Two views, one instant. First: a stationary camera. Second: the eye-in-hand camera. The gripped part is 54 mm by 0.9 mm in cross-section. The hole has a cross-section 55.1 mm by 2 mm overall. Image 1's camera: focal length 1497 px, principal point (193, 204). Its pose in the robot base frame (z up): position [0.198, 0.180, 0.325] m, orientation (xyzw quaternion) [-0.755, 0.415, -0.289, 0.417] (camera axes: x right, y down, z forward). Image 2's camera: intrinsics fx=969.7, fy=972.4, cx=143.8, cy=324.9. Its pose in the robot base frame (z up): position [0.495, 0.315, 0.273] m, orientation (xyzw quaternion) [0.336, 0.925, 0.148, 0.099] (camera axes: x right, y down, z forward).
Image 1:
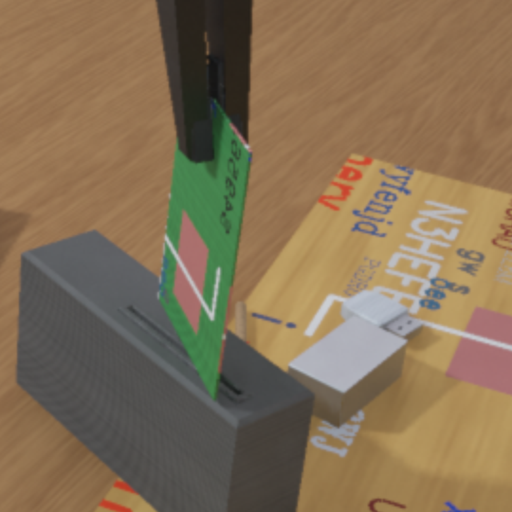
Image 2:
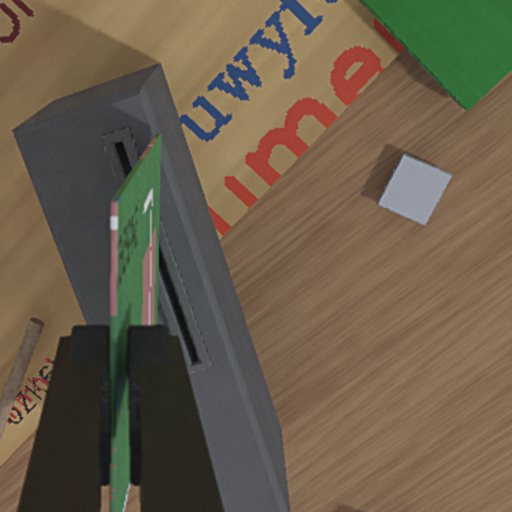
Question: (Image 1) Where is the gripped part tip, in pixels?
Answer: (185, 347)
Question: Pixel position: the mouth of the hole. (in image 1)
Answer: (183, 348)
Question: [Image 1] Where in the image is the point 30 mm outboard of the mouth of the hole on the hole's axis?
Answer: (191, 267)
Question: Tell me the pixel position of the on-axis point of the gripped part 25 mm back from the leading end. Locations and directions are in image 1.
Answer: (194, 281)
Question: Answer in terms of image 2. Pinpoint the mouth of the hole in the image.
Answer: (158, 256)
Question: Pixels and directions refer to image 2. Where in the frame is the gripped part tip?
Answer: (156, 252)
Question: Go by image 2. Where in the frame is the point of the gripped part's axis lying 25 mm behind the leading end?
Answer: (147, 280)
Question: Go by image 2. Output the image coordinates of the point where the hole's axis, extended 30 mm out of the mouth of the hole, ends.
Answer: (147, 297)
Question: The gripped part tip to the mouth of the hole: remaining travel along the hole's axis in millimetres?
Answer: 1.3 mm
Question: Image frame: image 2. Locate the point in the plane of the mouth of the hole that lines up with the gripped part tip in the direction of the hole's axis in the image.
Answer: (157, 250)
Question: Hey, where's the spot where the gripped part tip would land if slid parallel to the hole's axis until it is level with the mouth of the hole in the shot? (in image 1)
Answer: (185, 350)
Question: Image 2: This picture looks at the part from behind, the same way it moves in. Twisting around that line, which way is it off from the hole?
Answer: Clockwise.
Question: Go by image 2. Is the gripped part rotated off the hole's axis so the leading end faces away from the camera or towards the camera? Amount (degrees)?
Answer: 2° away
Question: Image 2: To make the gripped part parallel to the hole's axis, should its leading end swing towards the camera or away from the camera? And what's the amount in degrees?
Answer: 2° towards
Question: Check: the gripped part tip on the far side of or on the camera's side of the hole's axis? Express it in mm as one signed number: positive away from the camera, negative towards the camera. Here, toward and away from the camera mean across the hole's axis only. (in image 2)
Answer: -1.3
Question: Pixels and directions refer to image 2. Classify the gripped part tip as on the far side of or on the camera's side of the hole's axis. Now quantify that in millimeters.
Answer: 1.3 mm to the camera's side
